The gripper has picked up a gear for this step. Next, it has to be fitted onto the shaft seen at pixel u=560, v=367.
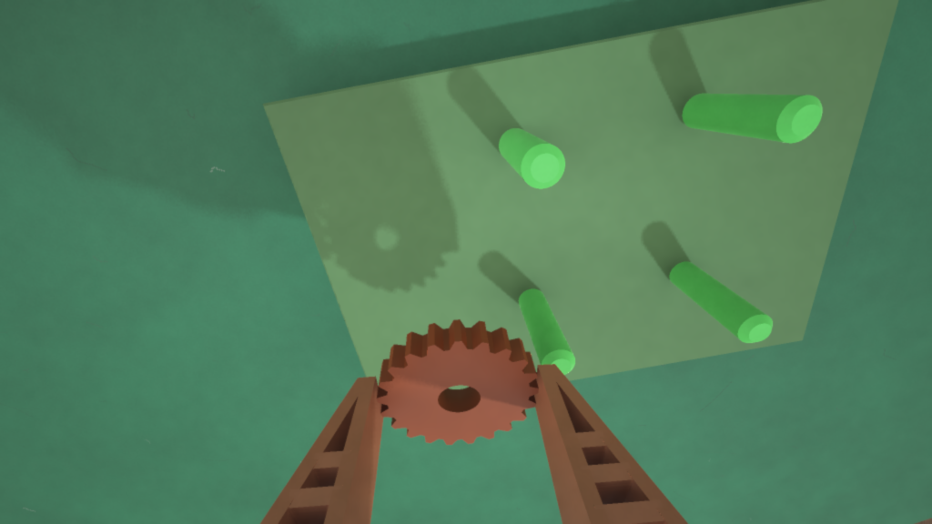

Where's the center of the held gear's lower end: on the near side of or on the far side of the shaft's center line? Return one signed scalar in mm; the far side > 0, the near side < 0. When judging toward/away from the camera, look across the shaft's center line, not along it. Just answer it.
-14.3
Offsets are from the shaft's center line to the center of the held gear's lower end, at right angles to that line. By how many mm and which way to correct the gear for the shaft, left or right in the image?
30.3 mm right
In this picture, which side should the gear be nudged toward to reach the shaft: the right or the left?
It should be nudged toward the right.
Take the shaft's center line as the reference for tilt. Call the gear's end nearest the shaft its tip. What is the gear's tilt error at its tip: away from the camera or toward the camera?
The tip is off by 8° toward the camera.
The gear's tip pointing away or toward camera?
toward
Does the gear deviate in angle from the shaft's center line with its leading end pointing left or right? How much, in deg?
1 deg right
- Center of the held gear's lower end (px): (457, 376)
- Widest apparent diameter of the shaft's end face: 22 px
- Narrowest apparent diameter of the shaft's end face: 17 px
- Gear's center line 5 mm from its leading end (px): (458, 391)
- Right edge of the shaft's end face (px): (571, 365)
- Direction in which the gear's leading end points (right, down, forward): [-0.07, -0.54, 0.84]
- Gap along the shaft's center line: 9.1 mm
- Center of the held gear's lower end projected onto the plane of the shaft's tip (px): (456, 355)
